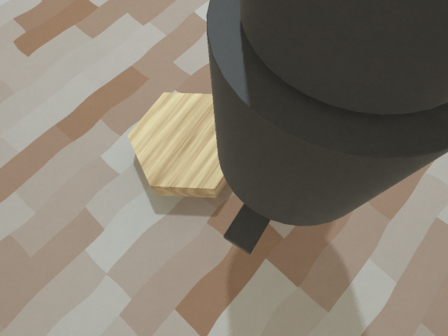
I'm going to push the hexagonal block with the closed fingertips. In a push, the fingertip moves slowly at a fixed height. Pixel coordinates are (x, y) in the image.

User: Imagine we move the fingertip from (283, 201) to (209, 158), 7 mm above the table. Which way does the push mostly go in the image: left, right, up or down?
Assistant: left

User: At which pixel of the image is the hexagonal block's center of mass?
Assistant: (189, 144)

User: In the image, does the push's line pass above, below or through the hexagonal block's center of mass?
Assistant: Through it

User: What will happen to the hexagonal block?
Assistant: It slides along with almost no turn.
